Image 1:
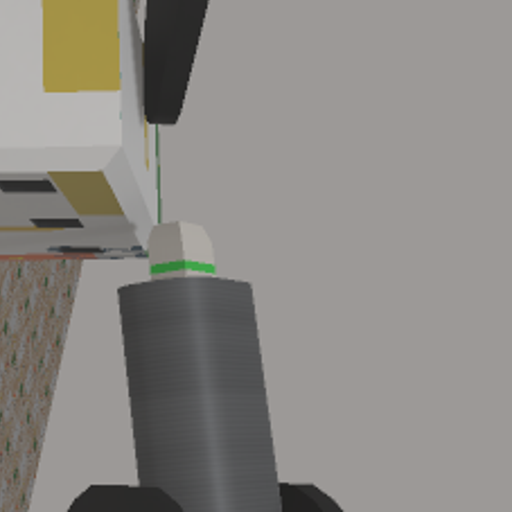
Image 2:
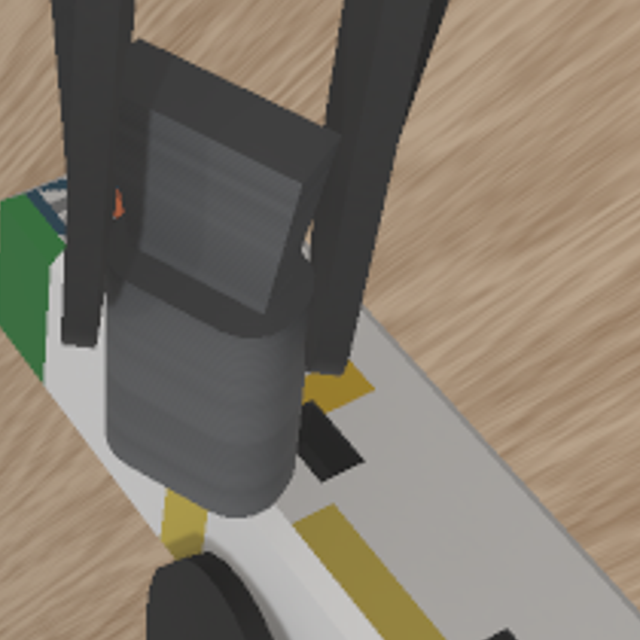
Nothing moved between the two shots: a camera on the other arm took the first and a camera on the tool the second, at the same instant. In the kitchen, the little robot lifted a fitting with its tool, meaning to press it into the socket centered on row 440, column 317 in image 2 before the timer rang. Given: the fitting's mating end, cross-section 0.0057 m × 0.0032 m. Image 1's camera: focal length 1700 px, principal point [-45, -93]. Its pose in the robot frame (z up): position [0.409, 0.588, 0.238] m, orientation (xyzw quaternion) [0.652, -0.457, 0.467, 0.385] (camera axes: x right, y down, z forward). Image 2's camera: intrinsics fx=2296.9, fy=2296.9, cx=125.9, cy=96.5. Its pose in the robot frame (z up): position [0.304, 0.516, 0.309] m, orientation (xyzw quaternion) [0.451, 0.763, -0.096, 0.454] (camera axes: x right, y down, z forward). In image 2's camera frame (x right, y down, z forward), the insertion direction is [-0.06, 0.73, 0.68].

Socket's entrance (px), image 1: [57, 223]
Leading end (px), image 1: [177, 225]
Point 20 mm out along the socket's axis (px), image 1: [61, 475]
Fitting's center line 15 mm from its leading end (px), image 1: [200, 413]
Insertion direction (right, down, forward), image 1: [0.00, -0.96, 0.29]
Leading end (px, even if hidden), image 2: [197, 485]
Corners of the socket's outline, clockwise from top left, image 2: [269, 420], [312, 399], [365, 461], [321, 483]
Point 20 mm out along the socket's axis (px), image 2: [352, 252]
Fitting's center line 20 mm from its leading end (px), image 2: [206, 314]
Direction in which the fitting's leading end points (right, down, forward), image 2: [-0.01, 0.68, 0.74]
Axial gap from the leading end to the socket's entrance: 0.3 mm
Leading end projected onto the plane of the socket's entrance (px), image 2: [197, 487]
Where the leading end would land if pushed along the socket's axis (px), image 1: [177, 222]
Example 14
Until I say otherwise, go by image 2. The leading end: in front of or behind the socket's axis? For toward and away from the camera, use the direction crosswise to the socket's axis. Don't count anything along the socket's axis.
In front
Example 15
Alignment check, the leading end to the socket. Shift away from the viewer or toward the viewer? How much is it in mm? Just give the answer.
6.1 mm away
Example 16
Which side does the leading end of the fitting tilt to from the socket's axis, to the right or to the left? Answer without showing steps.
Right
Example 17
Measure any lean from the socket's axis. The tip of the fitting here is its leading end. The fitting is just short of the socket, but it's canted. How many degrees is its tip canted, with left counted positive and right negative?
-2°
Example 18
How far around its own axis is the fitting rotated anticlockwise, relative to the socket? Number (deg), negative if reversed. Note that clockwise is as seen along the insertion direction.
24
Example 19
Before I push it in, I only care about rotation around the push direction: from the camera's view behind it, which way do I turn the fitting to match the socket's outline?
Clockwise
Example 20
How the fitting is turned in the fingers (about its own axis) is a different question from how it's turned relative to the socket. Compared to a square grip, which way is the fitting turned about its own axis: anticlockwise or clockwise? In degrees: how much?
28° clockwise
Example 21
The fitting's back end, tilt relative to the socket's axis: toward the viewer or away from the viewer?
Toward
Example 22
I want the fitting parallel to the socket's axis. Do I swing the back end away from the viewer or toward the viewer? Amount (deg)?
5° away
